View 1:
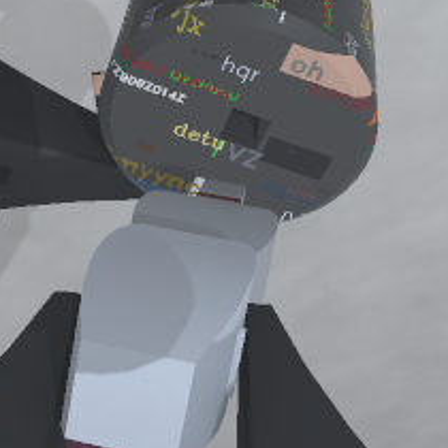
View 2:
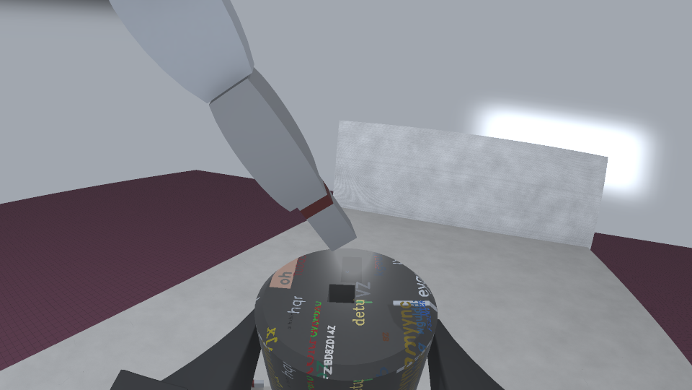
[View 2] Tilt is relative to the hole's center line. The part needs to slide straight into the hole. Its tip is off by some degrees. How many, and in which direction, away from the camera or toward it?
11.0 degrees, away from the camera.
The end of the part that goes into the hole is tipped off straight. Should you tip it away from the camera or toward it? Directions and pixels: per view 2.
toward
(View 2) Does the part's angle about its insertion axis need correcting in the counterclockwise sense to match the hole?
No.
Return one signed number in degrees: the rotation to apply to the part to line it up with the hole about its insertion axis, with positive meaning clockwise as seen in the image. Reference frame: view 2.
13.8
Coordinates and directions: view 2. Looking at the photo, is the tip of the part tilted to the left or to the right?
To the right.
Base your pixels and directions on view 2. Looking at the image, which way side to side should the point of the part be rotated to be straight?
Left
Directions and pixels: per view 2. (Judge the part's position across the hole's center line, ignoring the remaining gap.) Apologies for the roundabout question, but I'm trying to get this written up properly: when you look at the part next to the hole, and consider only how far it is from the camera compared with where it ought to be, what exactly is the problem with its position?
It's too close to the camera
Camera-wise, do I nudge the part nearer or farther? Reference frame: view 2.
farther
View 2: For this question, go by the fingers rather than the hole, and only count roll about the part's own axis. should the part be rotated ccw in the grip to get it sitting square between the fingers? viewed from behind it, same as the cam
yes
